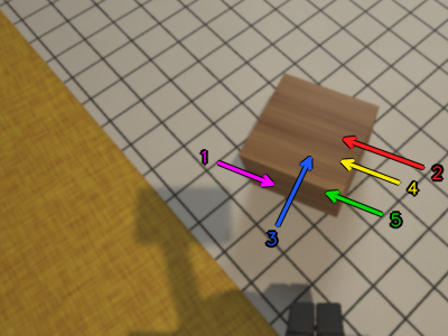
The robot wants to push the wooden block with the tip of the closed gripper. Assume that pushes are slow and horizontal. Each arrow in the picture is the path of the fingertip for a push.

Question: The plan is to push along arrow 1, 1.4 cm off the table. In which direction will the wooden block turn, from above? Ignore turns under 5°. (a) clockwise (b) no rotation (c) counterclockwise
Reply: c
